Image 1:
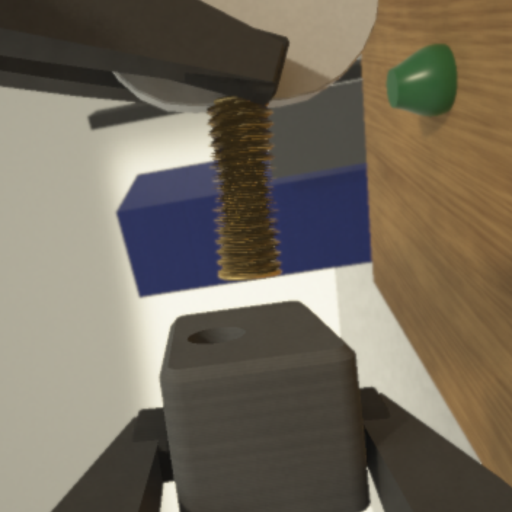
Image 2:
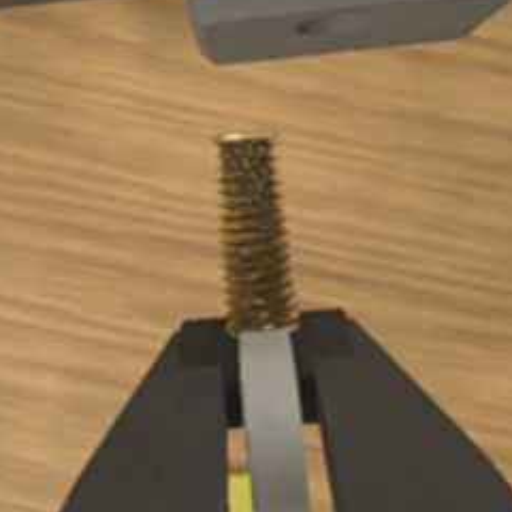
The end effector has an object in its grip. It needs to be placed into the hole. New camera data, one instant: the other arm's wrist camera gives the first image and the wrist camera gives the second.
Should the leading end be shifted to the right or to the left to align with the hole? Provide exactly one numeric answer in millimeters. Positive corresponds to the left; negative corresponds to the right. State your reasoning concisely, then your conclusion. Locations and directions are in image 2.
Leading end at (243, 134), hole at (336, 24)
Gap along the axis ≈ 12.1 mm
Pushed straight in, it lands at (234, 46)
Its miss has a component of 103.6 px to the left
Scale that way ≈ 7.66 px/mm
Offset = 103.6 / 7.66 = 13.5 mm
Final answer: -13.5
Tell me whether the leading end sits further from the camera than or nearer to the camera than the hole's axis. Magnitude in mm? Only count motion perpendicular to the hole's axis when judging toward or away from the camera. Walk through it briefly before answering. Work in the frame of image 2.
Image 2: leading end at (243, 134), hole at (336, 24)
Image 1: leading end at (249, 275), hole at (216, 335)
Let g be the gap along the axis, d the offset away from image 2's camera, and s the offset to the right in image 2
s ≈ -13.5 mm
In image 2 it looks 12.8 mm out along the axis: 0.97 g + 0.22 d + 0.02 s = 12.8
In image 1 it looks 6.3 mm across the axis (right is positive): 1.0 d - 0.07 s = 6.3
Solving: g = 12.3 mm, d = 5.4 mm
Final answer: 5.4 mm further
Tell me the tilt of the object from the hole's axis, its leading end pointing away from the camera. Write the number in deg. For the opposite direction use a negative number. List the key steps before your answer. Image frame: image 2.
If it were straight, the object would be seen about 84° from end-on
It's seen about 88° from end-on
Its back end leans 88 - 84 = 4° further from the camera, so its leading end points nearer to the camera
Final answer: -4
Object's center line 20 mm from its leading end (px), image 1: (241, 142)
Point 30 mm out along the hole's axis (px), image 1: (194, 169)
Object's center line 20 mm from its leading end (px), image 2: (258, 284)
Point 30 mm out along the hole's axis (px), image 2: (366, 264)
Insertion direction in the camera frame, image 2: [-0.10, -0.99, 0.14]
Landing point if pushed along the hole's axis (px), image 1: (259, 351)
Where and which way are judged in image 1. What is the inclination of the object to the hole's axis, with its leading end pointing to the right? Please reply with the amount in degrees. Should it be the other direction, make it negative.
-3
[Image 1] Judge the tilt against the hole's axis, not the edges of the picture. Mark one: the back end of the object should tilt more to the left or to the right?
left
